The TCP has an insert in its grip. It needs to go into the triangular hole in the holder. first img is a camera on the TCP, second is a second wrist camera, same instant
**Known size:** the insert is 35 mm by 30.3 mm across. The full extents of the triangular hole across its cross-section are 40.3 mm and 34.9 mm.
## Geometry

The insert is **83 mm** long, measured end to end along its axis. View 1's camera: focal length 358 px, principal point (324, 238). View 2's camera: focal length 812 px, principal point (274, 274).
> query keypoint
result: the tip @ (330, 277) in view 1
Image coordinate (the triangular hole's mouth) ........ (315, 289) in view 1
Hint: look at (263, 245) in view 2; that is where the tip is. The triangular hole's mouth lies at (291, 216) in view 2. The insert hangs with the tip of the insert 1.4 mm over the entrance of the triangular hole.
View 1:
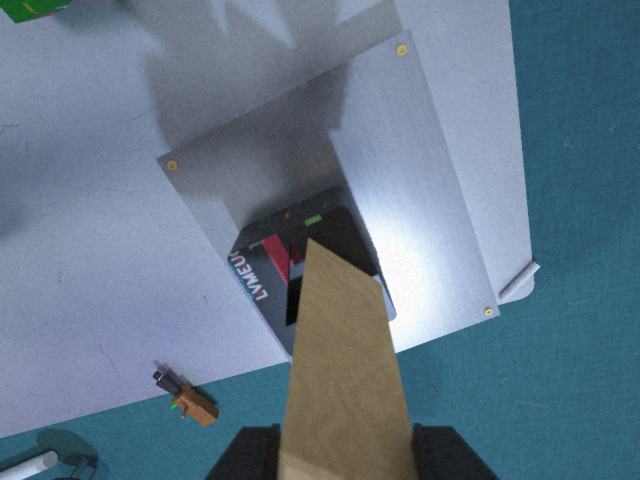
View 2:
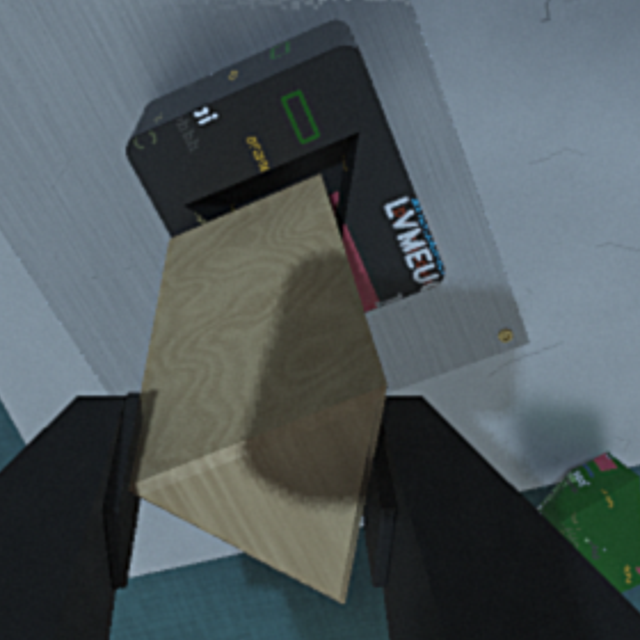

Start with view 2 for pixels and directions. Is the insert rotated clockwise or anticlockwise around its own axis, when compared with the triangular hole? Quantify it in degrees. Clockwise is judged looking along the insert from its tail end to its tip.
0°

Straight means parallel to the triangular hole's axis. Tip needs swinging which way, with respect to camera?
Toward the camera.

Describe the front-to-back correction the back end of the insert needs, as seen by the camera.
Leaning away from the camera

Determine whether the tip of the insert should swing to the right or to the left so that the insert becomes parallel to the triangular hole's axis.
Right

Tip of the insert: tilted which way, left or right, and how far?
3° to the left

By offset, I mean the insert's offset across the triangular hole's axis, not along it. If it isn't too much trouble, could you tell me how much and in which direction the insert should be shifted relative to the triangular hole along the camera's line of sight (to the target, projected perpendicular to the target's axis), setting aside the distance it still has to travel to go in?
6.2 mm toward the camera

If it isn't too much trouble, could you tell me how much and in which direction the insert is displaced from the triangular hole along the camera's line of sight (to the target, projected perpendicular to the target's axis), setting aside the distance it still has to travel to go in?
6.2 mm away from the camera
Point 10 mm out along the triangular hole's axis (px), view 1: (315, 303)
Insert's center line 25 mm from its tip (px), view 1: (330, 318)
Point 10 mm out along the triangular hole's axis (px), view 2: (292, 235)
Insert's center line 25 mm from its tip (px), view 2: (267, 296)
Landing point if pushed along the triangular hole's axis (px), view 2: (263, 242)
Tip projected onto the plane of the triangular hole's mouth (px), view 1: (330, 275)

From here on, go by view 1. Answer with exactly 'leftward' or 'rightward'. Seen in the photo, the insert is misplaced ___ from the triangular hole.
rightward

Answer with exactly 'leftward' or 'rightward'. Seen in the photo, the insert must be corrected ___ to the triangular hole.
leftward

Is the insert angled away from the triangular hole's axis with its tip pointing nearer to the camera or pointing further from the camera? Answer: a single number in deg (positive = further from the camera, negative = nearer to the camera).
-3
